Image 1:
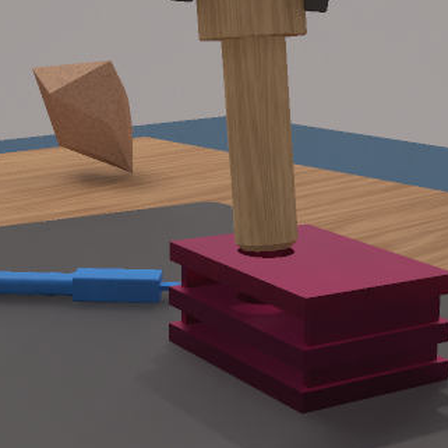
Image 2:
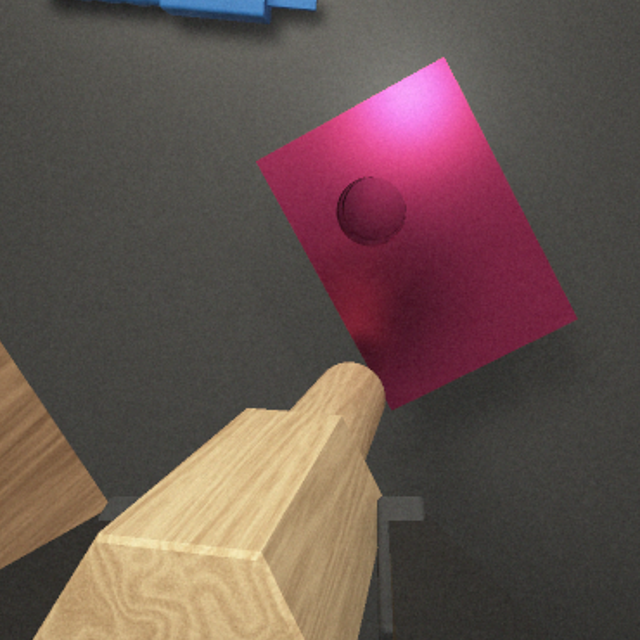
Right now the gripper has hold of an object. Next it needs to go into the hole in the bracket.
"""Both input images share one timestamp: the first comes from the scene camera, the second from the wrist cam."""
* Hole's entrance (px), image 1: (266, 250)
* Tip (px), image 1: (267, 247)
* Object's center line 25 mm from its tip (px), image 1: (261, 158)
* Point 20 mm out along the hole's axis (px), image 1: (267, 189)
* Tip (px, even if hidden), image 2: (351, 395)
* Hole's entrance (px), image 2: (371, 211)
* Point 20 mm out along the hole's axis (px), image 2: (367, 216)
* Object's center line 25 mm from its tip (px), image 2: (332, 426)
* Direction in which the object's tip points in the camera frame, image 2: [0.13, -0.01, 0.99]
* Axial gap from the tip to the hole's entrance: 12.2 mm
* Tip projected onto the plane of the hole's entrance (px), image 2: (354, 379)
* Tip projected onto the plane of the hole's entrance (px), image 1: (266, 289)

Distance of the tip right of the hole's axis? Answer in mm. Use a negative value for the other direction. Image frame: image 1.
+0.3

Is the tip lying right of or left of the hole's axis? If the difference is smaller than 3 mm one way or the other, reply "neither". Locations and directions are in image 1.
neither

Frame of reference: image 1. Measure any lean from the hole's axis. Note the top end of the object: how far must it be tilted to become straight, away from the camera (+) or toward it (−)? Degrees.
-5°

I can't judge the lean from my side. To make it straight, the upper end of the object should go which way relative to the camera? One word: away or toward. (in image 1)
toward

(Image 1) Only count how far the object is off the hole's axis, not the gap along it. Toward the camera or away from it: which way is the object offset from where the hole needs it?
Toward

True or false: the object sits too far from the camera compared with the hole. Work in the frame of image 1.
False
